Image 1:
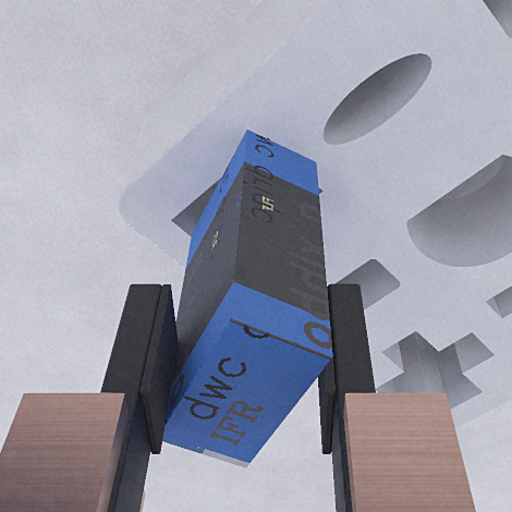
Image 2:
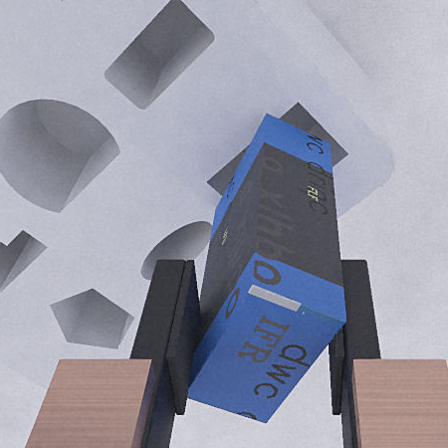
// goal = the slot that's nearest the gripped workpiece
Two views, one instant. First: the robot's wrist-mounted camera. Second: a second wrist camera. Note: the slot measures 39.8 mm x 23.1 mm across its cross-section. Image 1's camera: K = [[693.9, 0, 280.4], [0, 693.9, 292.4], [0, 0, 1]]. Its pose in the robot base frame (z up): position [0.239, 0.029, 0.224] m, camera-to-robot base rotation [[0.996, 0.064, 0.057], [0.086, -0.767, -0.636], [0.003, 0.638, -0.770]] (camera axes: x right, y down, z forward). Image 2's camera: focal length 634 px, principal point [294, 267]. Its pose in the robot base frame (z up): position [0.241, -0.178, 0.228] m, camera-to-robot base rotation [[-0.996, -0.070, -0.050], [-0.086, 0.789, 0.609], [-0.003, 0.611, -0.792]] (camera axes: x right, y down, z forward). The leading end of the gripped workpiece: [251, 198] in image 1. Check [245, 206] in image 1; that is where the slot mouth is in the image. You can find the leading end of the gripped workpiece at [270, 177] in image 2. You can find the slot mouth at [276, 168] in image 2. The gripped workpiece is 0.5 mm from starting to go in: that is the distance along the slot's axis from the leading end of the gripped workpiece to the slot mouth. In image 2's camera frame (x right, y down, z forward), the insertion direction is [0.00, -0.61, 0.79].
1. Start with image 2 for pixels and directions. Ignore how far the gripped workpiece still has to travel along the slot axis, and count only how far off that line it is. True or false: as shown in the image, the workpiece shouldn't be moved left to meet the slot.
True

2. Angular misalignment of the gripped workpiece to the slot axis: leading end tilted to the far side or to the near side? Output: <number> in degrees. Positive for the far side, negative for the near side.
-1.0

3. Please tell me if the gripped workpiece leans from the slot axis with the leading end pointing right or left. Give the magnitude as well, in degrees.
0.3° left

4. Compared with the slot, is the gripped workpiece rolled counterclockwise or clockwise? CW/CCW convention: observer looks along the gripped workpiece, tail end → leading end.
Counterclockwise

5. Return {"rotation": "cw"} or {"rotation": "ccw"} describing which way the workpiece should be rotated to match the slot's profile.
{"rotation": "cw"}

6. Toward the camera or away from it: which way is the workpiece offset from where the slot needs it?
Away

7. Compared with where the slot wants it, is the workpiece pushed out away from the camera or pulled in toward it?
Pushed out

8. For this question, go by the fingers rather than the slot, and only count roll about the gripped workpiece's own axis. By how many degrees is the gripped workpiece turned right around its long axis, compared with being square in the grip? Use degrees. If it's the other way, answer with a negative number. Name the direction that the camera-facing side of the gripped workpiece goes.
+27.5
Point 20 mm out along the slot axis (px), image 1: [243, 246]
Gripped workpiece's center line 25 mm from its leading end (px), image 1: [248, 248]
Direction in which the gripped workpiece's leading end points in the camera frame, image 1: [0.00, -0.62, 0.78]
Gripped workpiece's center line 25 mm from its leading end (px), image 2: [268, 222]
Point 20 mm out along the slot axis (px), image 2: [274, 202]
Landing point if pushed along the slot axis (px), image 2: [270, 176]
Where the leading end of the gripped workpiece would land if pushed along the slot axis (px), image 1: [251, 197]

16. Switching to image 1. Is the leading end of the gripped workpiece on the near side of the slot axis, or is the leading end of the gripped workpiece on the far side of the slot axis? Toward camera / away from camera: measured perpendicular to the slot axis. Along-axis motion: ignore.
Near side

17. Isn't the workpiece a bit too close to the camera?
Yes
